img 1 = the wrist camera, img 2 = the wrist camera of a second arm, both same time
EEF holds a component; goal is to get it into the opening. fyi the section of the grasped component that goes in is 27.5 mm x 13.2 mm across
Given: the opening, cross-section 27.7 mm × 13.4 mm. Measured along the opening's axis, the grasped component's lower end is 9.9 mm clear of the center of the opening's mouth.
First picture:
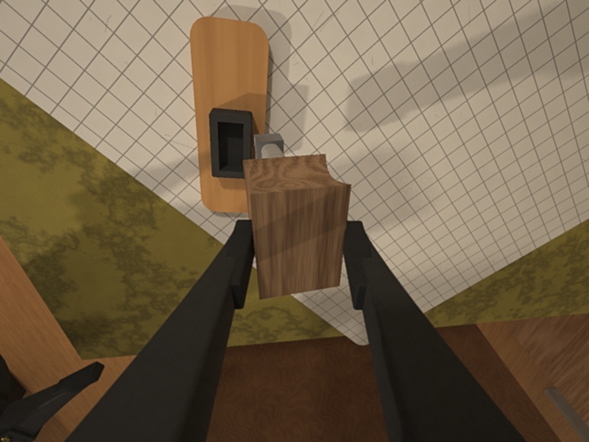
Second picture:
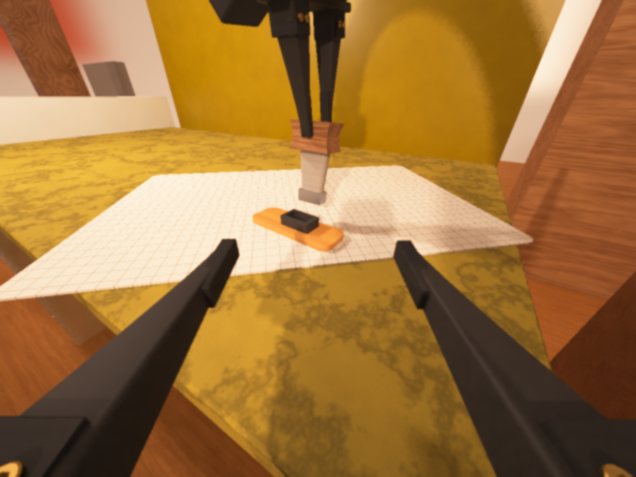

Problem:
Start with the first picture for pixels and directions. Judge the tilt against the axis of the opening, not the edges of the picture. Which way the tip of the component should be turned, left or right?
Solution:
It should be turned to the right.

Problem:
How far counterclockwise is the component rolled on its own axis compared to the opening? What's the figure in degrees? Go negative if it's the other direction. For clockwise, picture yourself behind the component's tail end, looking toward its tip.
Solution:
6

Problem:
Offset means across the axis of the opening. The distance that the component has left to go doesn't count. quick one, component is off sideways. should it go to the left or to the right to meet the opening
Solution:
to the left
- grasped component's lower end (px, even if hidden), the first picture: (267, 158)
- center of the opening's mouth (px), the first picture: (230, 148)
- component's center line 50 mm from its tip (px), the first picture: (285, 204)
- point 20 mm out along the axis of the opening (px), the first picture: (227, 161)
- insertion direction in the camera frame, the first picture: [-0.11, -0.54, 0.84]
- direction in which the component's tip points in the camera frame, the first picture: [-0.23, -0.53, 0.81]
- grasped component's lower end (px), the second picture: (311, 201)
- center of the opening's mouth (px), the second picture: (299, 216)
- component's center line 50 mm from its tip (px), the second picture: (315, 152)
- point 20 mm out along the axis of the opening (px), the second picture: (298, 198)
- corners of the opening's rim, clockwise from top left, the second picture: (285, 214), (293, 210), (314, 217), (306, 222)
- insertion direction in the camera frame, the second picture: [-0.01, 0.85, 0.53]
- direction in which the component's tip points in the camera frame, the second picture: [-0.08, 0.89, 0.44]
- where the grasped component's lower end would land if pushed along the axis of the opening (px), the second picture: (311, 209)
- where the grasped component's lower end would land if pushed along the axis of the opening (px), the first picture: (267, 152)
